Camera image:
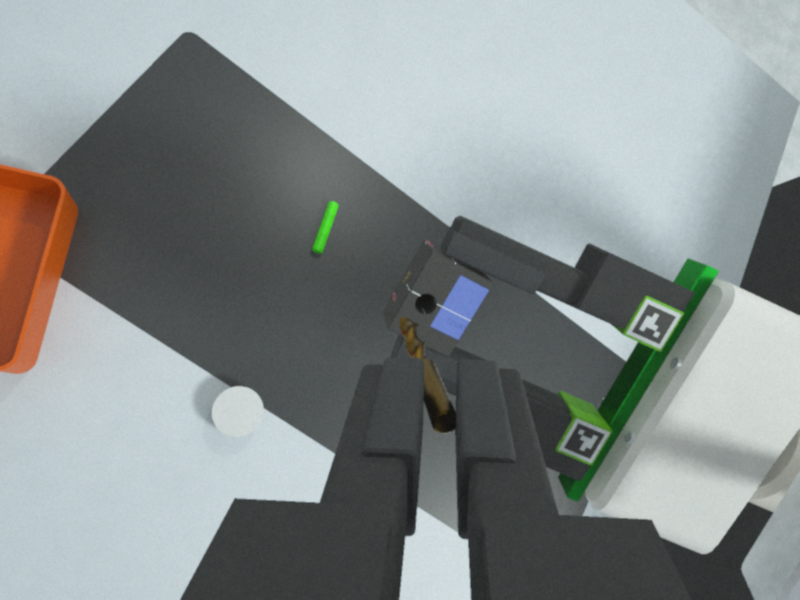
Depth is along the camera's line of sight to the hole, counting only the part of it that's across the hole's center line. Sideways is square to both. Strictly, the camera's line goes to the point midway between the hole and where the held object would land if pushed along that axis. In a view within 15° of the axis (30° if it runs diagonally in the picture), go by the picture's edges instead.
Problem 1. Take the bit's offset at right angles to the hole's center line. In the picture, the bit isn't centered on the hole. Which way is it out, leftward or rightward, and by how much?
Leftward, 8.5 mm
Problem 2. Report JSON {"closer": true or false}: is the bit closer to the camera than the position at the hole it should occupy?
{"closer": true}
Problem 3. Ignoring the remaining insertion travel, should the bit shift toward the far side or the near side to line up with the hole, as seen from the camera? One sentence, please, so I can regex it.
It should shift toward the far side.
